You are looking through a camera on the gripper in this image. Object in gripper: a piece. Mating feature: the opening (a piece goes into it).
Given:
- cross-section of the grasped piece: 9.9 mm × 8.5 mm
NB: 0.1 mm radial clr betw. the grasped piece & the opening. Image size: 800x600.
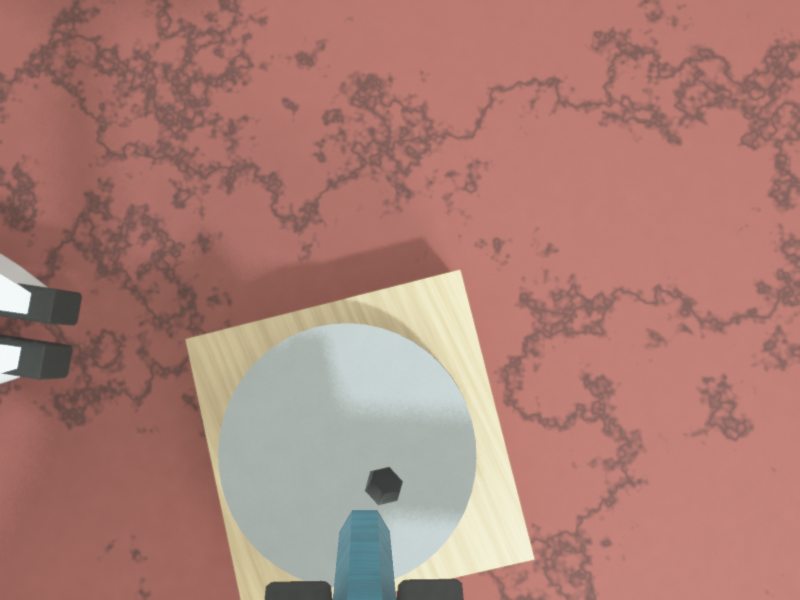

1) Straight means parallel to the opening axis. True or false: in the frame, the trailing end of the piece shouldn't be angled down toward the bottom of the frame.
True

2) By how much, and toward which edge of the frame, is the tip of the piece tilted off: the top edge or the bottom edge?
7° toward the top edge

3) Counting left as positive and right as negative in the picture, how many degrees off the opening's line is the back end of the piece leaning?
-7°

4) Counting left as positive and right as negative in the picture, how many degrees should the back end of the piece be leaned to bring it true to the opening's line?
7°

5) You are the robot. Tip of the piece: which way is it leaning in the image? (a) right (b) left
b

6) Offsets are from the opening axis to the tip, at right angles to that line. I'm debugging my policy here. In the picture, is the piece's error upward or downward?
Downward

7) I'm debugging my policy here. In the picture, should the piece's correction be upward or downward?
Upward

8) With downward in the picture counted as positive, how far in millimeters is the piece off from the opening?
+1.1 mm

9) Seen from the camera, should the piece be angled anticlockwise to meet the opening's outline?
Yes

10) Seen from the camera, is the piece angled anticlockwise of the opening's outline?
No

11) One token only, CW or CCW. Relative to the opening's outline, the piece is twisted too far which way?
CW
